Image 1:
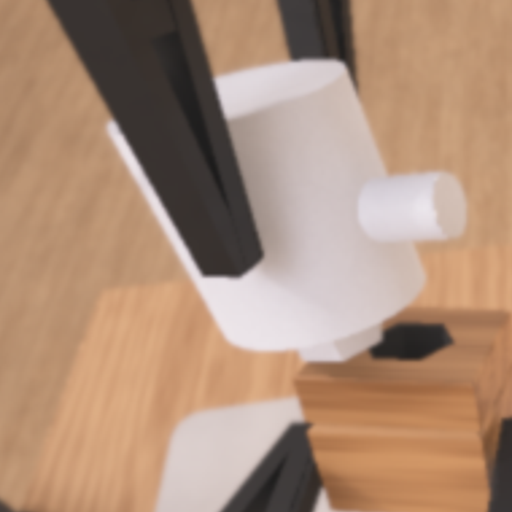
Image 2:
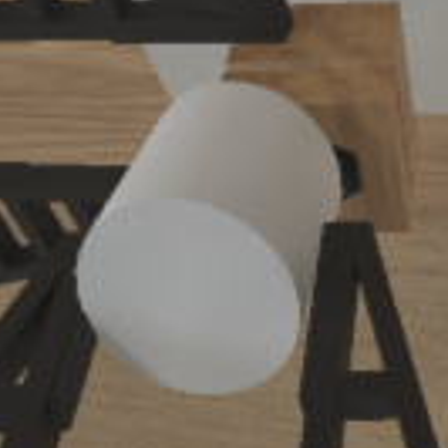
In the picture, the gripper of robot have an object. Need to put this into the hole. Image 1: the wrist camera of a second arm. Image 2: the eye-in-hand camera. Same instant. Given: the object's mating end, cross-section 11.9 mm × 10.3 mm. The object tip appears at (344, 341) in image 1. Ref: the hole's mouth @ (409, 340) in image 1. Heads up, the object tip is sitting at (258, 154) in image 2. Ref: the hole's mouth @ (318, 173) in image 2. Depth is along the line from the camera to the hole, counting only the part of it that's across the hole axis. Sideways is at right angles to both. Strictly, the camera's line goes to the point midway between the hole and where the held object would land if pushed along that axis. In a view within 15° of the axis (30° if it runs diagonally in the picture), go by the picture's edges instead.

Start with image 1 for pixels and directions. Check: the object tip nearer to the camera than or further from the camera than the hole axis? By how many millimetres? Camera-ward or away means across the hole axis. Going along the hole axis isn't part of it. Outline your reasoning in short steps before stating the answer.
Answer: Image 1: tip at (344, 341), hole at (409, 340)
Image 2: tip at (258, 154), hole at (318, 173)
Let g be the gap along the axis, d the offset away from image 1's camera, and s the offset to the right in image 1
s ≈ -8.3 mm
In image 1 it looks 1.1 mm out along the axis: 0.9 g + 0.44 d + 0.02 s = 1.1
In image 2 it looks -1.0 mm out along the axis: 0.67 g - 0.49 d + 0.56 s = -1.0
Solving: g = 3.0 mm, d = -3.3 mm
=> nearer, 3.3 mm

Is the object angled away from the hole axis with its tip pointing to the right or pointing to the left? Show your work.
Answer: Tip at (344, 341)
30 mm back along its center line: (233, 106)
If it were straight, that would be at (285, 98)
The difference has a component of 53.3 px to the left
At about 9.7 px/mm, that's 53.3 / 9.7 = 5.5 mm
Its back end leans asin(5.5 / 30) = 11° that way, so its tip points to the right
=> right

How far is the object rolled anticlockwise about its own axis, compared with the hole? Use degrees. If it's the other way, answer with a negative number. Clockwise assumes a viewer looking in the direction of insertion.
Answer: -10
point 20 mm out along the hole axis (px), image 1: (381, 197)
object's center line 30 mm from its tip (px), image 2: (192, 296)
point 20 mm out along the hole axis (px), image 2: (302, 280)
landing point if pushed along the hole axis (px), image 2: (261, 139)
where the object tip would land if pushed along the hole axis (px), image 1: (349, 361)

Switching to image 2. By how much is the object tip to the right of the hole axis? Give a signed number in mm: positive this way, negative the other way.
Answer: -8.1

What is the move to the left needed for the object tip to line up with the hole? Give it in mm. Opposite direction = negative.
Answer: -8.1
